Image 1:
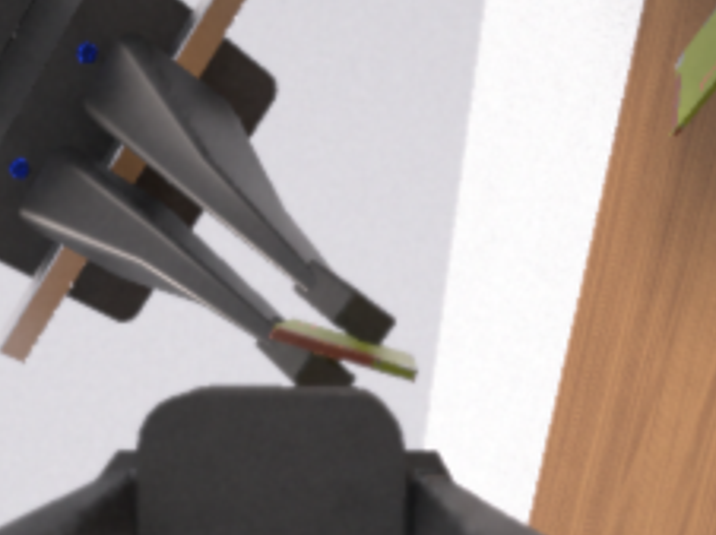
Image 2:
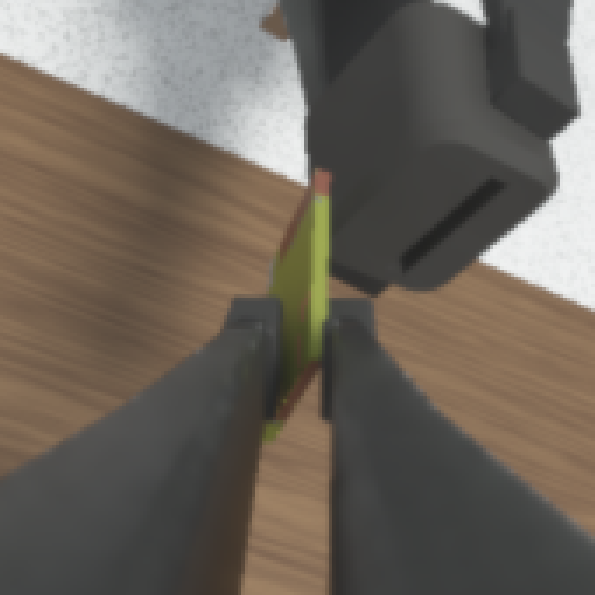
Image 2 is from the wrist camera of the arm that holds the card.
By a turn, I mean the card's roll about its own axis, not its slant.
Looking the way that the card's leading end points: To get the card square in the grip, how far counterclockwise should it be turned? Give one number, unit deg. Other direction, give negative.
18
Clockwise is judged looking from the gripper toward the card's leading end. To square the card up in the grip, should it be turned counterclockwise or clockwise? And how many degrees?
Counterclockwise, 18 degrees
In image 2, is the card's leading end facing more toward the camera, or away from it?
Away
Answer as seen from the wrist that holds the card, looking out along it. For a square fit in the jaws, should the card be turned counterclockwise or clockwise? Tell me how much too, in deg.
Counterclockwise, 18 degrees
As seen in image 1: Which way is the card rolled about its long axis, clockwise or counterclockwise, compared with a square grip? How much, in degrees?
Counterclockwise, 18 degrees
